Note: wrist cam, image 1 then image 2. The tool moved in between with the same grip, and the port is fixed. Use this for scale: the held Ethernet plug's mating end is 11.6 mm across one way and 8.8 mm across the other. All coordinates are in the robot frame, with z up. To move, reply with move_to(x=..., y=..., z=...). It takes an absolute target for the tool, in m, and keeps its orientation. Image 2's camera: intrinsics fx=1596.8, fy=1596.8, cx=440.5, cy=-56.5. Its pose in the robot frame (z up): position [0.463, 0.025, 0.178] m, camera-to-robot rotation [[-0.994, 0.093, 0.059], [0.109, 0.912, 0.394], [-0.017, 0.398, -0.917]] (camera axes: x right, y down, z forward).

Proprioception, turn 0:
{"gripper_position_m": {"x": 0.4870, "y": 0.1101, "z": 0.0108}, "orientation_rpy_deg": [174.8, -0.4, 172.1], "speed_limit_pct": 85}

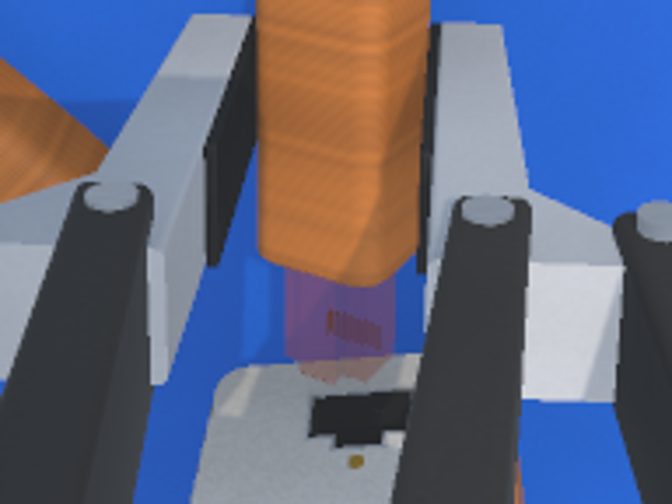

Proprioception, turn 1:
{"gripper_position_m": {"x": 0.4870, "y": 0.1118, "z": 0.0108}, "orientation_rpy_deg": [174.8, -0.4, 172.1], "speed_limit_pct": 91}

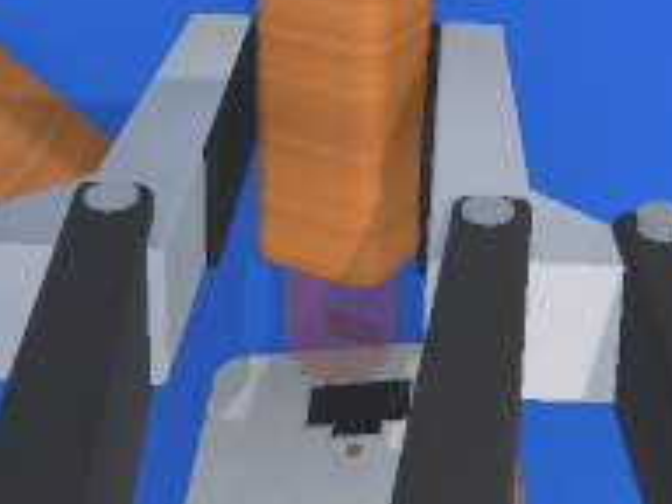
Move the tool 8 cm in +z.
move_to(x=0.4870, y=0.1118, z=0.0908)
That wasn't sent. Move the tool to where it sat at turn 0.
move_to(x=0.4870, y=0.1101, z=0.0108)
